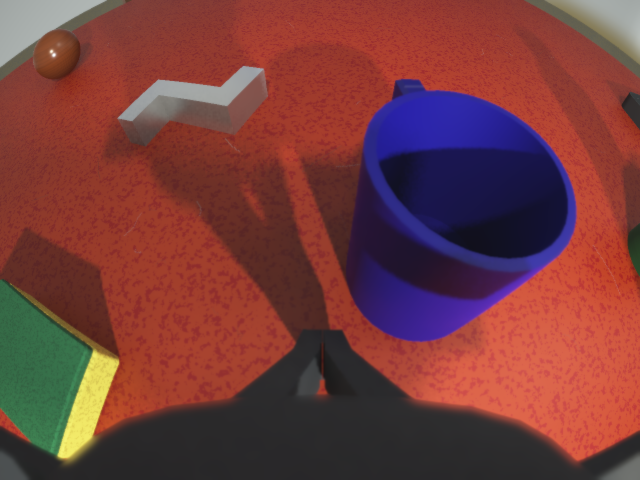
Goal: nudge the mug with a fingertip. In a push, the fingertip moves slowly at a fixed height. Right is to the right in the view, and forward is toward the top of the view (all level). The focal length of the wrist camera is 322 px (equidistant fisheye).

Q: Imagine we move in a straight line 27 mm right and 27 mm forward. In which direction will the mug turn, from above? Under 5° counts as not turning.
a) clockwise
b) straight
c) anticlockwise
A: b
